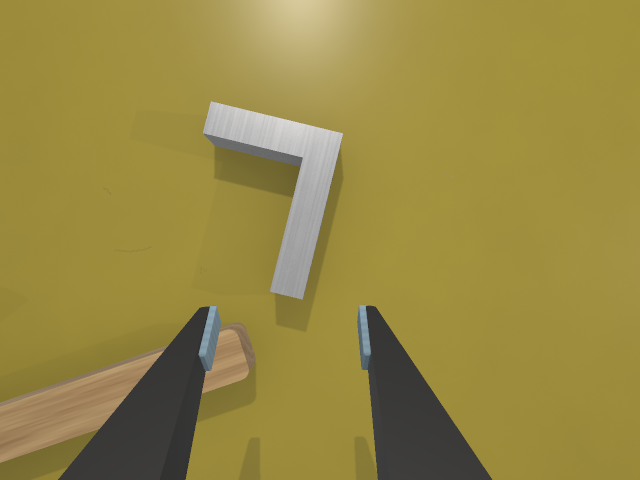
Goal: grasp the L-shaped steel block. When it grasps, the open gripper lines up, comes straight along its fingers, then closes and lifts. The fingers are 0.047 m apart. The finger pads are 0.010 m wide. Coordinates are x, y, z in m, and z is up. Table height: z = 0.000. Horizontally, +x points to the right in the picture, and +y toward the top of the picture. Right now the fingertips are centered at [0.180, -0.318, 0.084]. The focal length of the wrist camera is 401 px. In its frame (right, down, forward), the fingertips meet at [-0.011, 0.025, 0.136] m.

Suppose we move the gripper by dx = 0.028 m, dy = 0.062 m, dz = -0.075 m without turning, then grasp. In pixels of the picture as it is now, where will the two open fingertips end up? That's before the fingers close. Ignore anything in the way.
[308, 175] and [396, 175]

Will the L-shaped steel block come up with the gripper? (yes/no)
no
